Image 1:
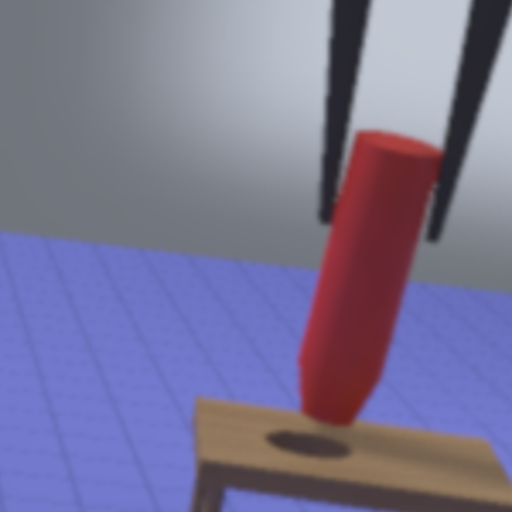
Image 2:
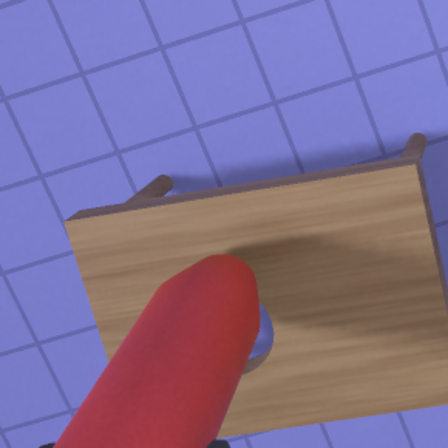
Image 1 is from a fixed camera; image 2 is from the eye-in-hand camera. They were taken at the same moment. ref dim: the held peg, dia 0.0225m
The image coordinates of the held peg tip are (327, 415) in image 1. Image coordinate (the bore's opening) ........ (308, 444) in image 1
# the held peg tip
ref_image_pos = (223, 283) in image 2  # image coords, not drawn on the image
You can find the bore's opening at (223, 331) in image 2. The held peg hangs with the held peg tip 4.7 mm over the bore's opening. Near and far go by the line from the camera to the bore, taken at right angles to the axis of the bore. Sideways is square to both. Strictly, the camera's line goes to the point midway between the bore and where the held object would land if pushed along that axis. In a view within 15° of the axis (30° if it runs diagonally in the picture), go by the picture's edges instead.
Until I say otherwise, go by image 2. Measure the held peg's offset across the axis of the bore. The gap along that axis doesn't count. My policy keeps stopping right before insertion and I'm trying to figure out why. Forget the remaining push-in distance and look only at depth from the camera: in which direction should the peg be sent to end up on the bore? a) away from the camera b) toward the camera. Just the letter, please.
a
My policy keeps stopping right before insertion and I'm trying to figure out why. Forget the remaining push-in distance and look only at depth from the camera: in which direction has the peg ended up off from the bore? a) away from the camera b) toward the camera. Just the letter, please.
b
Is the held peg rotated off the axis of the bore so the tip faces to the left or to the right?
Left
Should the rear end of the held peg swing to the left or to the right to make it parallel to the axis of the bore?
Left
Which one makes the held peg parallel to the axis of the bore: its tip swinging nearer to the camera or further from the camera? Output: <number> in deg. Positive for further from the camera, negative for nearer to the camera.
1
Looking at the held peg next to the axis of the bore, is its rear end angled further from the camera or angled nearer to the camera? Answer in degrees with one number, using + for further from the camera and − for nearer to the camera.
1
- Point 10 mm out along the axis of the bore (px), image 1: (315, 407)
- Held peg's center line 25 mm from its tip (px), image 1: (350, 327)
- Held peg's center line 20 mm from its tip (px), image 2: (194, 337)
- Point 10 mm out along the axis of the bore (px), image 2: (207, 356)
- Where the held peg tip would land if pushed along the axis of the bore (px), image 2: (230, 273)
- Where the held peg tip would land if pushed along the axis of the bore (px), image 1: (324, 432)
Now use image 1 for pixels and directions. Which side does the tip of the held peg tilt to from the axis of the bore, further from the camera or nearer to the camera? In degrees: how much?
4° further
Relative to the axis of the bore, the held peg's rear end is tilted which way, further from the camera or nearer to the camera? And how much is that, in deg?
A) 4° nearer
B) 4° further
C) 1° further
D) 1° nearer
A
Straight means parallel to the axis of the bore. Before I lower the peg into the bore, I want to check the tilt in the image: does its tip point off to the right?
No
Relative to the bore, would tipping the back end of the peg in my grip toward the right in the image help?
No
